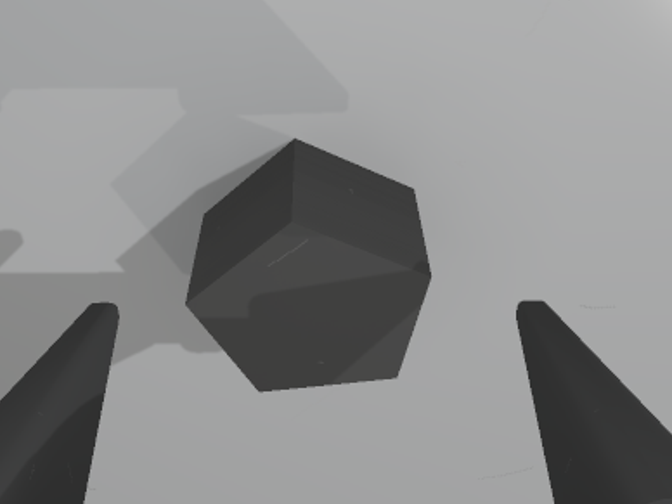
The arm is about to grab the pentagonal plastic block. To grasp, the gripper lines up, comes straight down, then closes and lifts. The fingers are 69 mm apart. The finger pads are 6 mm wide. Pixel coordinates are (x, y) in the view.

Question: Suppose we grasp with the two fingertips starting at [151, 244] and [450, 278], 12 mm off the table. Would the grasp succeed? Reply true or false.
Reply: true
